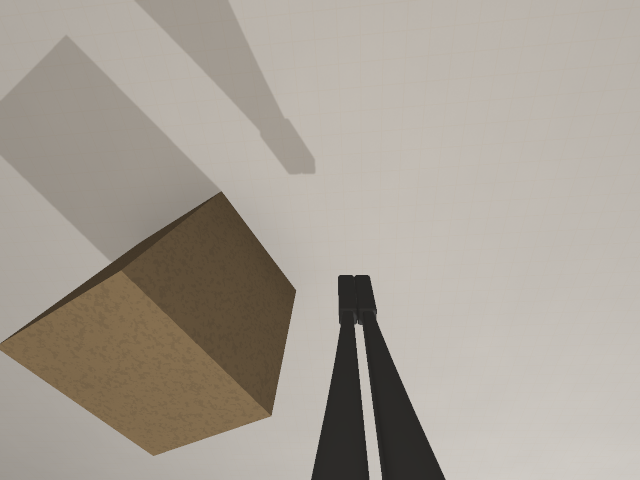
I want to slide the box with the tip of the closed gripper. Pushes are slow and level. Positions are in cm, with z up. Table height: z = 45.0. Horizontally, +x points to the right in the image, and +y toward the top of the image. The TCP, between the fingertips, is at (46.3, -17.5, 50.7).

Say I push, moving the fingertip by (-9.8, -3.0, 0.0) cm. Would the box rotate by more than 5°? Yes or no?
No

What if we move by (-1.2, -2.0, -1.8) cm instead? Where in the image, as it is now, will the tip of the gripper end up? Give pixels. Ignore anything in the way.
(329, 291)

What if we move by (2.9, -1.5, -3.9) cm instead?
(394, 267)

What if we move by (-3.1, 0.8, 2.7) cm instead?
(281, 302)

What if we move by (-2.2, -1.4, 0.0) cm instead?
(310, 304)

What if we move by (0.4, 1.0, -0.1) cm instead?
(363, 263)

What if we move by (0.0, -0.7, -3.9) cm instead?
(349, 255)

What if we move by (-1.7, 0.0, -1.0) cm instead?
(320, 270)

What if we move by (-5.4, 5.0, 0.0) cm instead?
(231, 179)
